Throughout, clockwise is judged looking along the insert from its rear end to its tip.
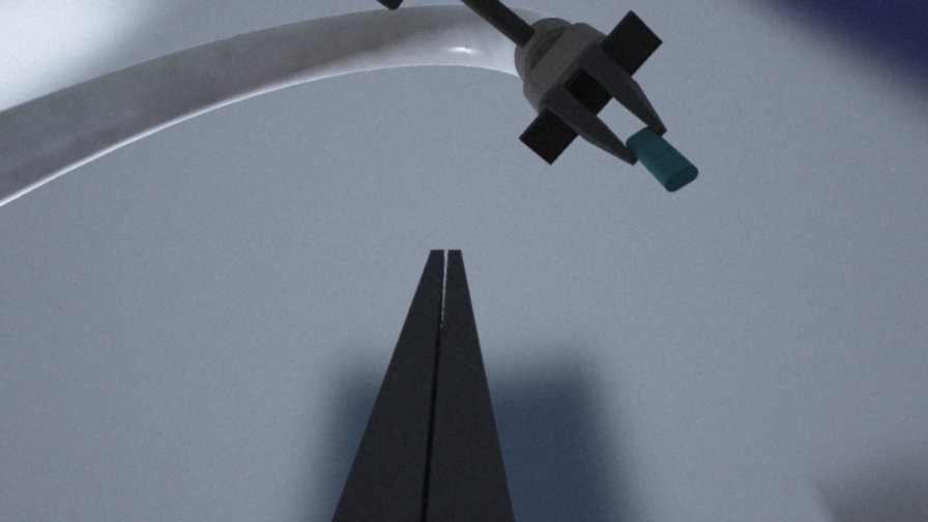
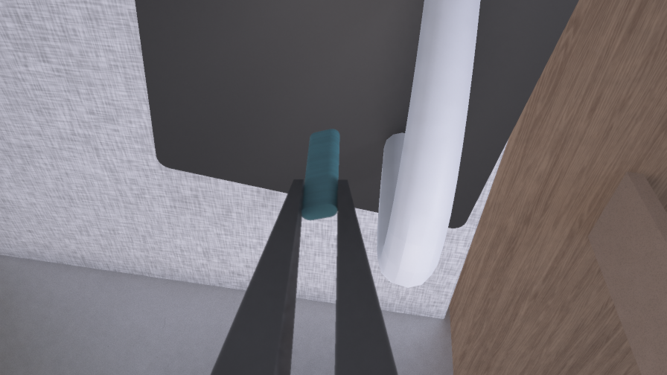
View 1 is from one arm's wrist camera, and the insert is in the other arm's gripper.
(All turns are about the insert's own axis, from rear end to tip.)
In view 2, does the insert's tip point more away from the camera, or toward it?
Away
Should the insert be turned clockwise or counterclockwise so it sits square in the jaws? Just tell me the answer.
Clockwise
